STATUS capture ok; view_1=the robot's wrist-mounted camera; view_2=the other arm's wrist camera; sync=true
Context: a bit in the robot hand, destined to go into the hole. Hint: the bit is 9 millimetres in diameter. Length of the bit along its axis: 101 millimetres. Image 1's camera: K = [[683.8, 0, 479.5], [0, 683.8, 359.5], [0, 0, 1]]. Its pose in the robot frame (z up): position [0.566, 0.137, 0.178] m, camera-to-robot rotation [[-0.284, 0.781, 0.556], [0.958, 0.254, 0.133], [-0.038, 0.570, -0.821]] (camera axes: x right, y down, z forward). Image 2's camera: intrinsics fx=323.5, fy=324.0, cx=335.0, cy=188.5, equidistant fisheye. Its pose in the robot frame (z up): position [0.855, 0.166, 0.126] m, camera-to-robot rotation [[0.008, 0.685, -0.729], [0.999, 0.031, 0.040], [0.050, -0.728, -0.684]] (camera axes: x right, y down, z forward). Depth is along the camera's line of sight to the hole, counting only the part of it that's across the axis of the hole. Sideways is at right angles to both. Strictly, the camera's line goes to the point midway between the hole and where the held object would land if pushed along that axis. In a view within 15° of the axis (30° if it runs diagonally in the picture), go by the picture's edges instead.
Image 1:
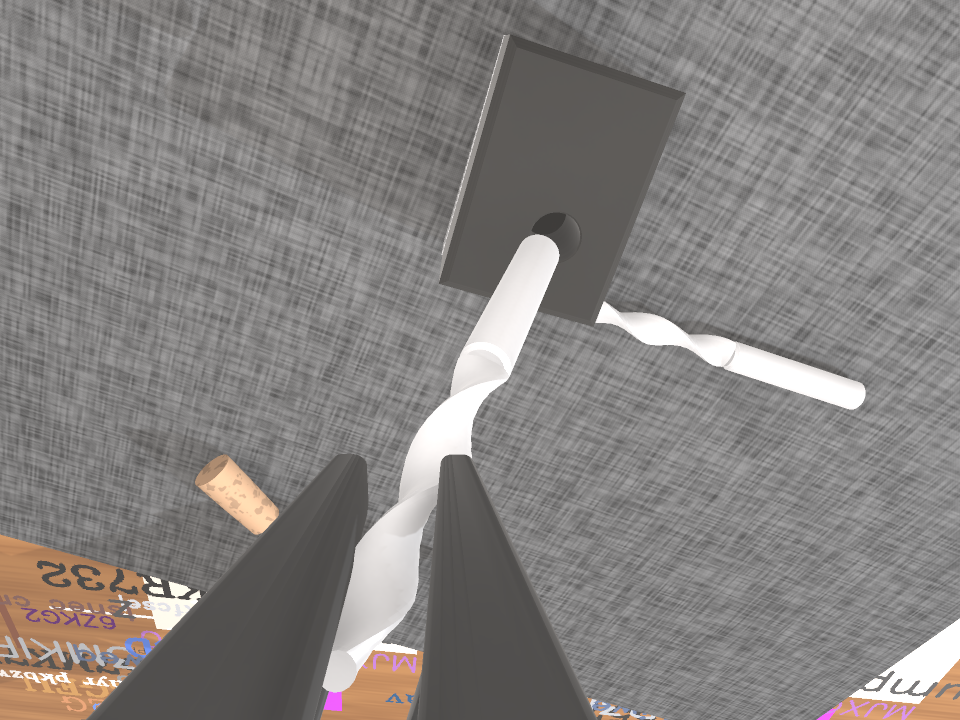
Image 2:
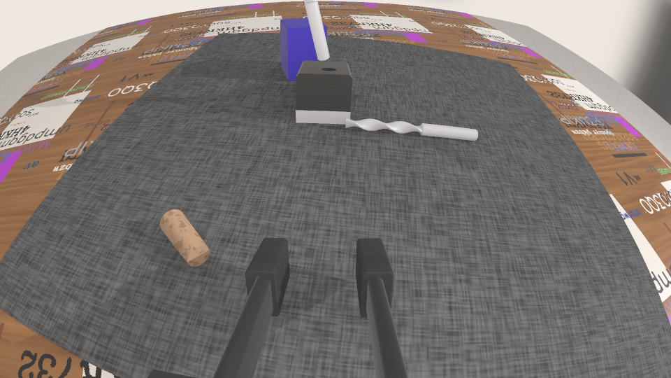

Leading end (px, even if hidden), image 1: (539, 252)
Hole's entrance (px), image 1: (555, 237)
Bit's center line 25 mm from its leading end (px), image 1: (512, 308)
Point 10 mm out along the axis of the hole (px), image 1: (560, 249)
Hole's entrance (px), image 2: (328, 69)
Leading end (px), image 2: (323, 58)
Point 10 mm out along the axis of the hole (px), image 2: (329, 56)
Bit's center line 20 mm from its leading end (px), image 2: (318, 34)
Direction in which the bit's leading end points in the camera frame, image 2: [0.18, 0.67, 0.72]
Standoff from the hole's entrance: 8.4 mm
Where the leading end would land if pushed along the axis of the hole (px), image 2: (323, 69)
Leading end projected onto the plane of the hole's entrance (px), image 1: (536, 242)
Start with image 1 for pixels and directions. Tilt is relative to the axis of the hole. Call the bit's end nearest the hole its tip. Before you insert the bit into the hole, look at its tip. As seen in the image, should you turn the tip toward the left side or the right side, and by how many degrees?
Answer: The left side, 19.2 degrees
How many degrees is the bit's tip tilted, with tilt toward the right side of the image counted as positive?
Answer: 19.2°
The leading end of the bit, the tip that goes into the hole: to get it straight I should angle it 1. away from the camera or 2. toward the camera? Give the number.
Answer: 1
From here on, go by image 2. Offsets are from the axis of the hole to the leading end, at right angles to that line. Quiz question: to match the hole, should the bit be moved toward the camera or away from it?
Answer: Away from it
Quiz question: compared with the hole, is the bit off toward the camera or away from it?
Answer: Toward it
